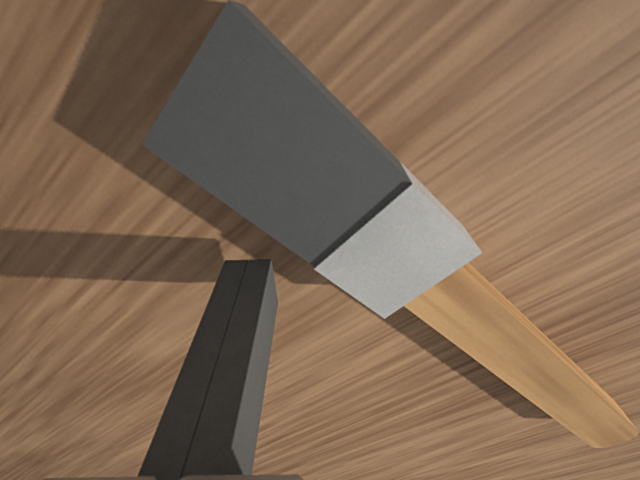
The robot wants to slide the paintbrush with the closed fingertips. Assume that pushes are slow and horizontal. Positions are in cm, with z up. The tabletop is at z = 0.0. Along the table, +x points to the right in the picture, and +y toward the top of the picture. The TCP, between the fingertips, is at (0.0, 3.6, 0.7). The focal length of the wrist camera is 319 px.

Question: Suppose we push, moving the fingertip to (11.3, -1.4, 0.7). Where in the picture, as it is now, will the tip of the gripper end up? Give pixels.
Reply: (582, 384)

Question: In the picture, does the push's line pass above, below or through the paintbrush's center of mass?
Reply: Below it

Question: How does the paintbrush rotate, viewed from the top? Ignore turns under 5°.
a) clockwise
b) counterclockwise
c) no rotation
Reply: b
